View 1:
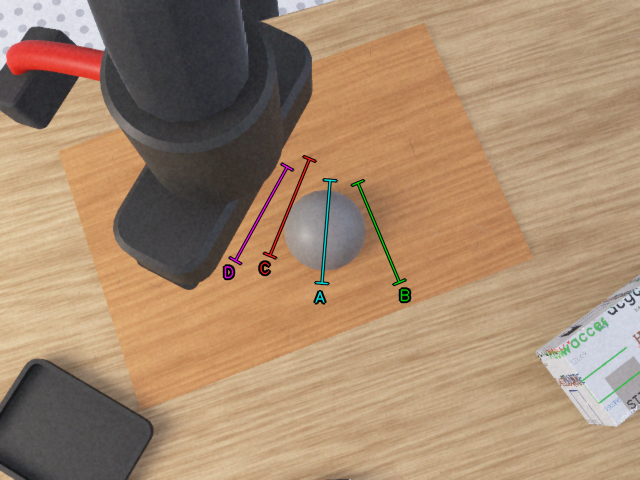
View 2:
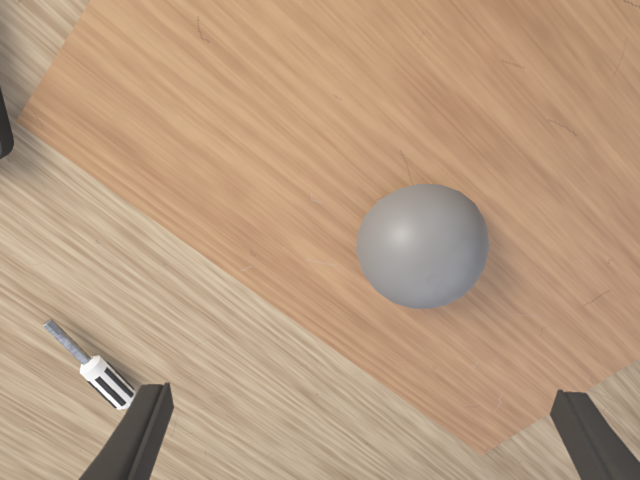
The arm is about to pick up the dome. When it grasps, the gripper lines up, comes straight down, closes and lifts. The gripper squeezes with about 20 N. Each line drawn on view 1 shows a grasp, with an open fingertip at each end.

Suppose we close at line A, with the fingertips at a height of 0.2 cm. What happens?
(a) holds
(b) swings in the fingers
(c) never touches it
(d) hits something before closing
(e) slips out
a
